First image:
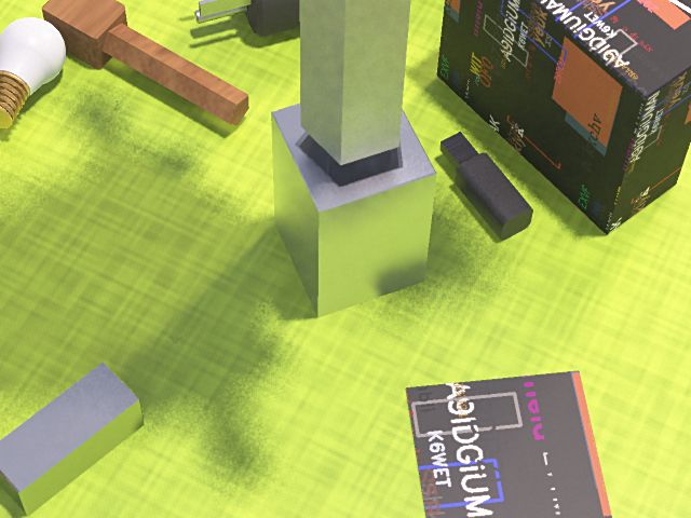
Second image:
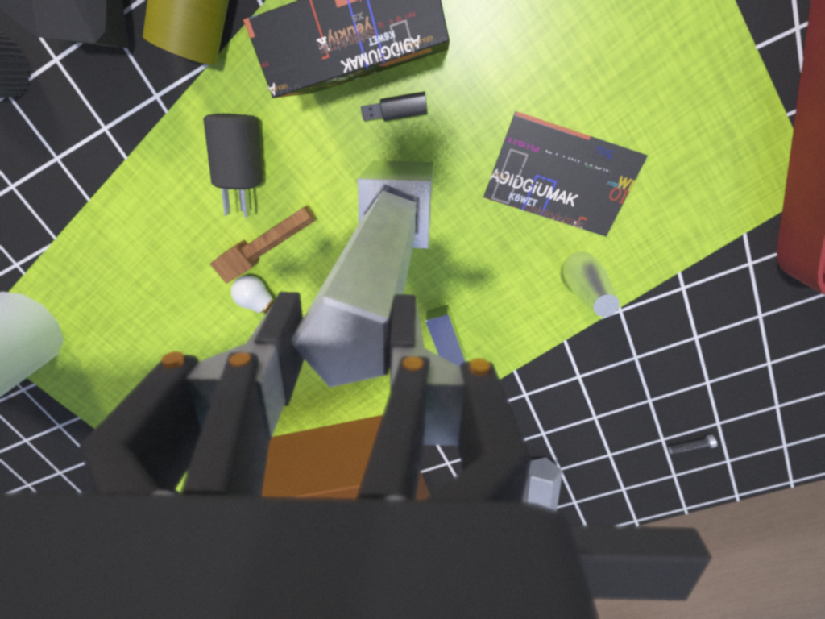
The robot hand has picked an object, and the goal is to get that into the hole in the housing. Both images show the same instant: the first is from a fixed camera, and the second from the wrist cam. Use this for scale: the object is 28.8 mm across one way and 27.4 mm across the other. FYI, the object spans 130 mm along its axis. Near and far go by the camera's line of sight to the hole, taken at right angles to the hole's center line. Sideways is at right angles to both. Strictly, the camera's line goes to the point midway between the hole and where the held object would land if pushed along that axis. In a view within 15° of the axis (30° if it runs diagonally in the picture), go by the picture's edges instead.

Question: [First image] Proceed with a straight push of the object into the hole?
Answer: Yes. It's lined up and straight, so slide it straight in.
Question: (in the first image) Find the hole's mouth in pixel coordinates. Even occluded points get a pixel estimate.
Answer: (353,141)
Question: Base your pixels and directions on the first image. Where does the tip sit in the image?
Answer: (353,126)
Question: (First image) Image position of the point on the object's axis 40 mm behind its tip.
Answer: (357,34)
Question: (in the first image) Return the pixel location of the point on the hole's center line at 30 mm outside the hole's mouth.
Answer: (355,76)
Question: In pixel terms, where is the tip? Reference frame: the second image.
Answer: (391,218)
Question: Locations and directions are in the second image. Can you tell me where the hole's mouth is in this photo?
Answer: (393,214)
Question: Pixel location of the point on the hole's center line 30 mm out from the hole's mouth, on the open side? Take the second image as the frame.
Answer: (387,231)
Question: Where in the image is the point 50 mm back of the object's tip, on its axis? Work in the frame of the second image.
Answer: (379,250)
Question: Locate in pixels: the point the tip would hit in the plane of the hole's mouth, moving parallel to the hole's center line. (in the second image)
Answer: (393,214)
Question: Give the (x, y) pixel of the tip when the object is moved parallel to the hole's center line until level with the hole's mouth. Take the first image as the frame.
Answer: (352,141)
